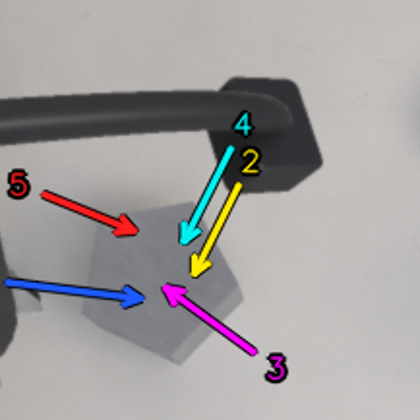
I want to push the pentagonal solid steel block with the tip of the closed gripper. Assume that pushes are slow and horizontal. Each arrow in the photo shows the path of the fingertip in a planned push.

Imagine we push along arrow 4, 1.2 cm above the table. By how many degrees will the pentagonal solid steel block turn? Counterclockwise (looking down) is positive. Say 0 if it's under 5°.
0
